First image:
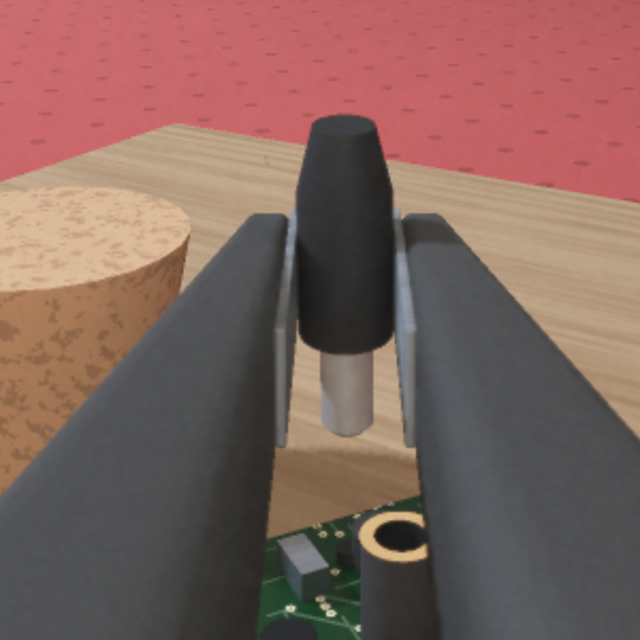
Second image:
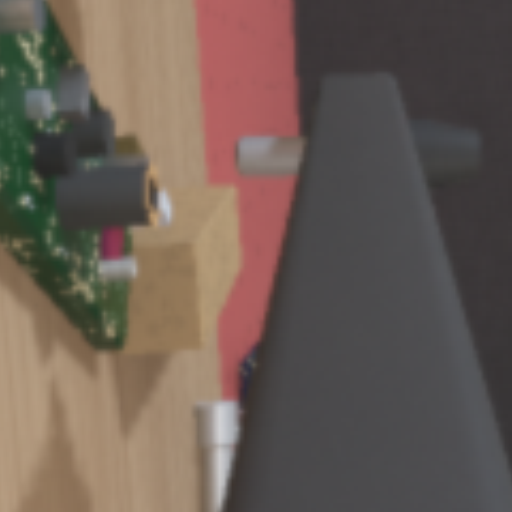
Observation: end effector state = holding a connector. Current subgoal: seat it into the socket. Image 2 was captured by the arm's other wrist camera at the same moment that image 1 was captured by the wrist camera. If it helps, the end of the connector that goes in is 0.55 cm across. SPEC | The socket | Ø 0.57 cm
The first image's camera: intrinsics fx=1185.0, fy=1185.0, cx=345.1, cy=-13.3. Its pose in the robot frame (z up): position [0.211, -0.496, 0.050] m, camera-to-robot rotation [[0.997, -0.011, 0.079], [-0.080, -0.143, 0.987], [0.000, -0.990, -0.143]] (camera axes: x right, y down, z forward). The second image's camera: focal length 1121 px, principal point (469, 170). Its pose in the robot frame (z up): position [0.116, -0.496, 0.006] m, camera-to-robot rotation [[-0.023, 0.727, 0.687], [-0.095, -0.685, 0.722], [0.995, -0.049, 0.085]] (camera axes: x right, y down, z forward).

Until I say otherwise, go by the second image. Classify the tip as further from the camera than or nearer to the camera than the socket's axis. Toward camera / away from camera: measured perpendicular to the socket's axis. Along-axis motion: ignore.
nearer
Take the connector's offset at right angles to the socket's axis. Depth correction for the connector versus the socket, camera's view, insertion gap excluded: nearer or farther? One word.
farther
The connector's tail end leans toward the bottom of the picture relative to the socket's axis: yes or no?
yes
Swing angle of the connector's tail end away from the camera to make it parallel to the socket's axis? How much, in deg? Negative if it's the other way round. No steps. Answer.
+4
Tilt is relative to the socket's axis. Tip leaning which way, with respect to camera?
Away from the camera.
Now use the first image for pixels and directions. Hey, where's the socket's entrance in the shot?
(400, 535)
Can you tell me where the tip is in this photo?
(347, 426)
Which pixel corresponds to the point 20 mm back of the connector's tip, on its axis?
(345, 248)
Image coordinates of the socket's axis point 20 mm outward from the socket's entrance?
(402, 356)
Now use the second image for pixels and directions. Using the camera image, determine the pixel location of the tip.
(236, 156)
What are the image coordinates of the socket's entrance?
(153, 195)
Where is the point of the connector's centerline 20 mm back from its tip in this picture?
(382, 155)
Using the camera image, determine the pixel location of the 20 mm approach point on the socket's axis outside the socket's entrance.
(298, 188)
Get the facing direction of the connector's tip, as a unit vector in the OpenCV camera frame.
[-1.00, 0.01, -0.01]
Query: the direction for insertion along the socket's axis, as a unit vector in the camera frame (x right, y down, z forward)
[-1.00, 0.05, -0.08]
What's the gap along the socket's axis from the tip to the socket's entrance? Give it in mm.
12 mm
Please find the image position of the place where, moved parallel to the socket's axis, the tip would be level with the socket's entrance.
(147, 160)
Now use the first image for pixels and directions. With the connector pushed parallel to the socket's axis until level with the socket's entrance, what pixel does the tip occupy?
(347, 532)
